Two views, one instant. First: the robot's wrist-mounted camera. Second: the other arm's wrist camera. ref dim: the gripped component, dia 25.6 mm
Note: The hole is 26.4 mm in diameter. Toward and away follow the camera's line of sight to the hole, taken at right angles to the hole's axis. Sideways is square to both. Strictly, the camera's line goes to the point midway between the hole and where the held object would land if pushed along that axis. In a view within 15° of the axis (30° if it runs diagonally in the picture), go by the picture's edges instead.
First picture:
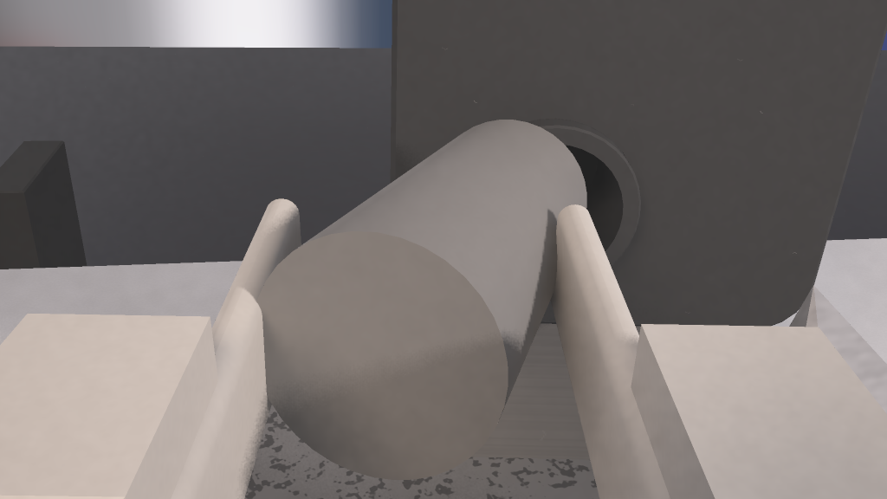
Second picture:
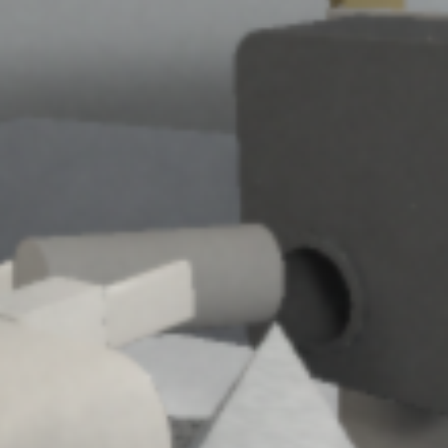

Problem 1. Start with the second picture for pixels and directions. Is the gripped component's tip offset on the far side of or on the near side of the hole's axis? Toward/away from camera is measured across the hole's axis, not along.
Far side

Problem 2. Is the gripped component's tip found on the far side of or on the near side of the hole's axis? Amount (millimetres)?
4.7 mm to the far side

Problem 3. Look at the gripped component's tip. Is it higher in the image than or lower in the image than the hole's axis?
Higher

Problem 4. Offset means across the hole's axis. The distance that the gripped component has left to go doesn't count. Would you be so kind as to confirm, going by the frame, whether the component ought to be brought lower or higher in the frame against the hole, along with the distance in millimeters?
Lower, 10.8 mm

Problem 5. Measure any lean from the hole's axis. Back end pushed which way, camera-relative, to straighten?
Toward the camera.

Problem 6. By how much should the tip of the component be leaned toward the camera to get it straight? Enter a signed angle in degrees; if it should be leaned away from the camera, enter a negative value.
-12.2°

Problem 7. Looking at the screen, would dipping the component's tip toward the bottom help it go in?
No

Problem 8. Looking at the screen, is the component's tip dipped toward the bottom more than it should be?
Yes
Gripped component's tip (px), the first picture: [507, 198]
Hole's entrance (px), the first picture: [549, 213]
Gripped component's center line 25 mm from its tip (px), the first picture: [469, 244]
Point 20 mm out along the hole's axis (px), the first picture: [565, 266]
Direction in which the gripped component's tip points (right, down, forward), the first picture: [0.28, -0.31, 0.91]
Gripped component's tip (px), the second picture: [257, 273]
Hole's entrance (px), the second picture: [311, 295]
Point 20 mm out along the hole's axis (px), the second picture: [261, 317]
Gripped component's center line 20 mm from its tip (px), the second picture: [188, 279]
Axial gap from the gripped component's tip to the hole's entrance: 11.1 mm
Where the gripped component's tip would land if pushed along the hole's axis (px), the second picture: [284, 262]
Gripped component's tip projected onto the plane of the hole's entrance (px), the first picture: [502, 172]
